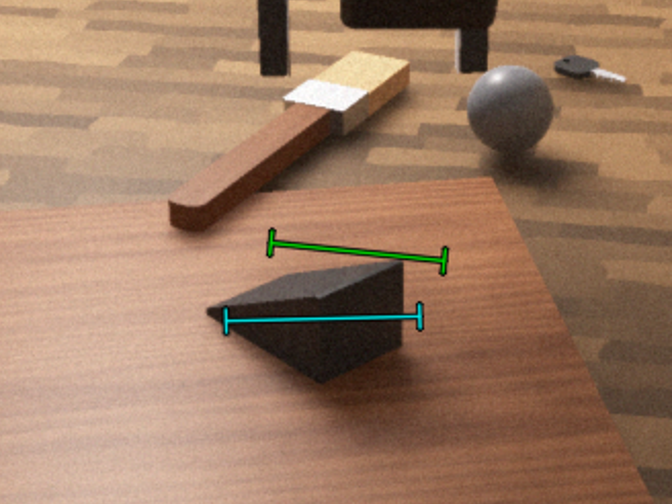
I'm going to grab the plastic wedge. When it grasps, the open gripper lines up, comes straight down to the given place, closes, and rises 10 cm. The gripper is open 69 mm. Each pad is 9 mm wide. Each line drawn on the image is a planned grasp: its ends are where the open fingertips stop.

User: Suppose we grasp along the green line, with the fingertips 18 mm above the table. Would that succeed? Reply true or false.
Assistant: false
